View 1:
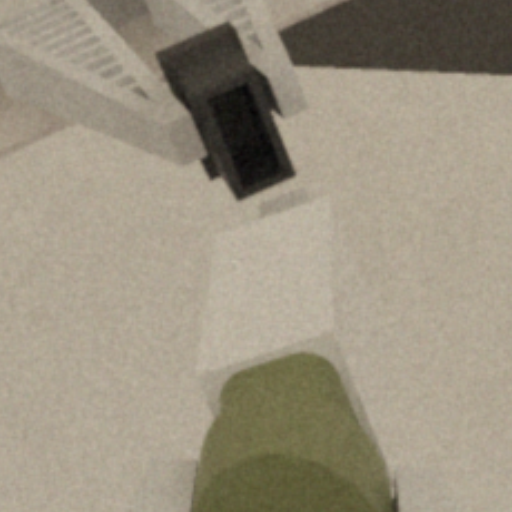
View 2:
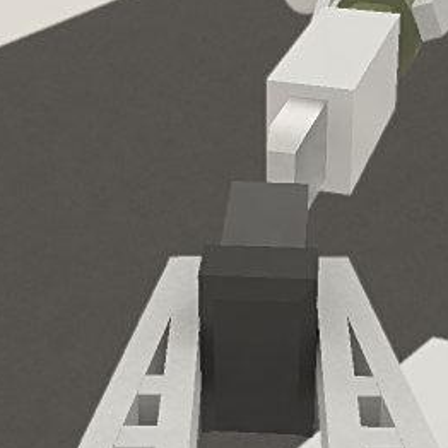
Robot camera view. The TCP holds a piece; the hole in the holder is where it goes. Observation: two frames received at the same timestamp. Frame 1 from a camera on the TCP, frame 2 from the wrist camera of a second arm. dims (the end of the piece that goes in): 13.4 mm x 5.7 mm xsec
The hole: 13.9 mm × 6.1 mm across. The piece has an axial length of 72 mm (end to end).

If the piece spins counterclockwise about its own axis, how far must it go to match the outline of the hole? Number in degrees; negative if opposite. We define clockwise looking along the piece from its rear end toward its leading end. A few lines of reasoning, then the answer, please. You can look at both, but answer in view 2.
Across its leading end, its midline runs from (267, 180) to (294, 184)
Matched to the hole, that would run from (267, 180) to (294, 184)
So it's rolled about 0°
Answer: 0
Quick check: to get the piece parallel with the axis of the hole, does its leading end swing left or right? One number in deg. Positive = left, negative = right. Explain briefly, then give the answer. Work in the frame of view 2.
Leading end at (280, 182)
50 mm back along its center line: (359, 57)
If it were straight, that would be at (293, 56)
The difference has a component of 65.9 px right
At about 5.58 px/mm, that's 65.9 / 5.58 = 11.8 mm
Its rear end leans asin(11.8 / 50) = 14° that way, so its leading end points left
Answer: -14
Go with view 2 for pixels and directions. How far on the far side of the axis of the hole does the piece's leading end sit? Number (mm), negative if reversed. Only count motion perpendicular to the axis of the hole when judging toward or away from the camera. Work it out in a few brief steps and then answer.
View 2: leading end at (280, 182), hole at (269, 242)
View 1: leading end at (302, 231), hole at (245, 136)
Let g be the gap along the axis, d the offset away from view 2's camera, and s the offset to the right in view 2
s ≈ 0.6 mm
In view 2 it looks 8.8 mm out along the axis: 0.5 g - 0.87 d = 8.8
In view 1 it looks 13.5 mm out along the axis: 0.31 g + 0.94 d - 0.15 s = 13.5
Solving: g = 27.2 mm, d = 5.5 mm
Answer: +5.5
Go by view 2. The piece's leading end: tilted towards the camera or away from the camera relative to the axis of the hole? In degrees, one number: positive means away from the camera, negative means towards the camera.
+2
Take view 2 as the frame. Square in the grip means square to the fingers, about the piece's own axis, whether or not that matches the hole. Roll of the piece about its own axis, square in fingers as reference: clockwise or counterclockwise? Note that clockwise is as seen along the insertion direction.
Counterclockwise
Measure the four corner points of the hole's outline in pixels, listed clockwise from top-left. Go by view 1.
(206, 99), (247, 81), (284, 171), (244, 189)
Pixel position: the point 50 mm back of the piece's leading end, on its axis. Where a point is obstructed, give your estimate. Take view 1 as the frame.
(297, 431)
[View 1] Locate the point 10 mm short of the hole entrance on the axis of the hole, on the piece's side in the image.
(259, 154)
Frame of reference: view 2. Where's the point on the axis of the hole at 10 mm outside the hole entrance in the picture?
(273, 204)
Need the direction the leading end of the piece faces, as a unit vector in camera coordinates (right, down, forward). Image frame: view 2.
[-0.31, 0.42, -0.85]
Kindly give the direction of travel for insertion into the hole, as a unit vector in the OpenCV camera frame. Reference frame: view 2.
[-0.08, 0.43, -0.90]
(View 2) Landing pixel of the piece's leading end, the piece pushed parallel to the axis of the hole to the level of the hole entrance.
(270, 281)
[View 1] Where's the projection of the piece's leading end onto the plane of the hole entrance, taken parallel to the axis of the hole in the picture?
(259, 172)
